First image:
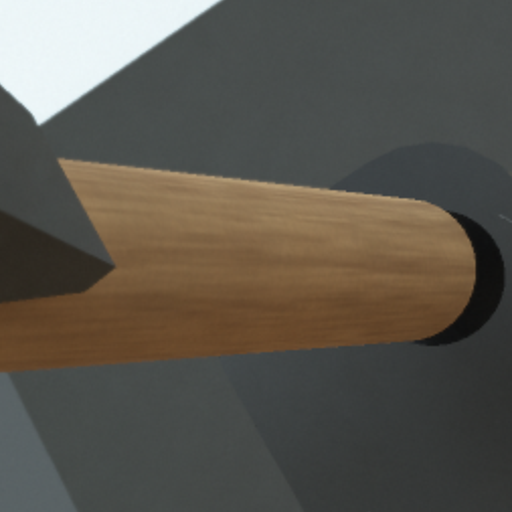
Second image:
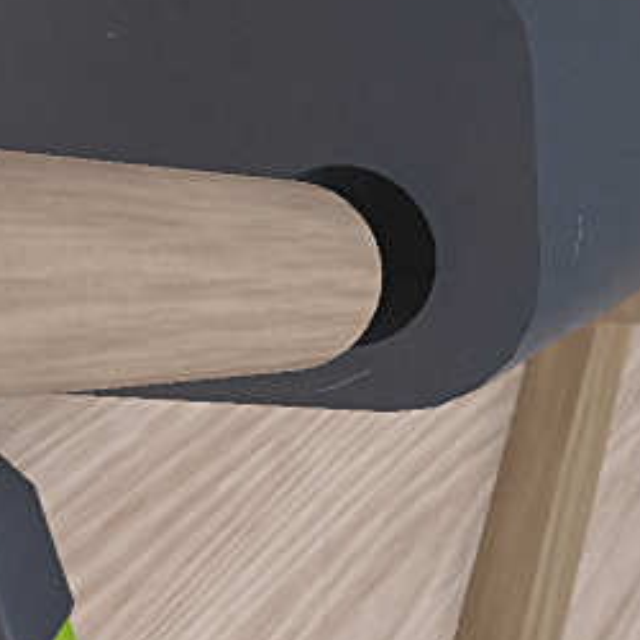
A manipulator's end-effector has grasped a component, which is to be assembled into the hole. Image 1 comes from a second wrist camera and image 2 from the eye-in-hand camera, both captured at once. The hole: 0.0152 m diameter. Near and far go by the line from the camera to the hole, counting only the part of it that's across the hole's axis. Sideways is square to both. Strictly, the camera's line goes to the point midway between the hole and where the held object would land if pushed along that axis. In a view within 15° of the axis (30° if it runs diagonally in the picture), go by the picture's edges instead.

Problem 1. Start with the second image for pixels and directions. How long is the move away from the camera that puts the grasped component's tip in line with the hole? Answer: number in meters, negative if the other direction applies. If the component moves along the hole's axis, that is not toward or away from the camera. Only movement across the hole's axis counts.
-0.0001
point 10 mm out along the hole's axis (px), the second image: (291, 274)
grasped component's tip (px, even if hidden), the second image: (288, 275)
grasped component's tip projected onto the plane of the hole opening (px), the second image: (339, 256)
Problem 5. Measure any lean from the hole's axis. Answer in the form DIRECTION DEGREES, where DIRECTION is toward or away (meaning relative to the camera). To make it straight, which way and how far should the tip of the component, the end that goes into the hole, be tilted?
toward 4
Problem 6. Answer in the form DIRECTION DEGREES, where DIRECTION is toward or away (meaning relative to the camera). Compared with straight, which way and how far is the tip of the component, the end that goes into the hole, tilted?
away 4
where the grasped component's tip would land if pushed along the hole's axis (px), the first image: (432, 278)
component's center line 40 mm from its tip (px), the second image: (31, 274)
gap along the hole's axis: 0.0104 m
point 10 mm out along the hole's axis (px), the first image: (407, 269)
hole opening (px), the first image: (432, 277)
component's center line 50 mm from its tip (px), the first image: (143, 265)
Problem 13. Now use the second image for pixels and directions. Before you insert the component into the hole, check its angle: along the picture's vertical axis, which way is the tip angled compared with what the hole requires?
Down
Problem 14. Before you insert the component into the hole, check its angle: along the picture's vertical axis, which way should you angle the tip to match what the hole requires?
Up
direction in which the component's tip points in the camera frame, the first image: [0.67, 0.00, 0.74]
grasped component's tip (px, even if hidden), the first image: (407, 270)
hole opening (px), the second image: (340, 256)
